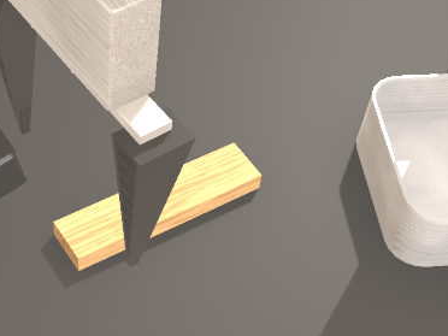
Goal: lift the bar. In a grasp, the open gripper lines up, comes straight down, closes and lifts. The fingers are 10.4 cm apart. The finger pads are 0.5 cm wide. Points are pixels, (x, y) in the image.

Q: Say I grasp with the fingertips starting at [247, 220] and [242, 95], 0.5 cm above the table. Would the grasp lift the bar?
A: No.
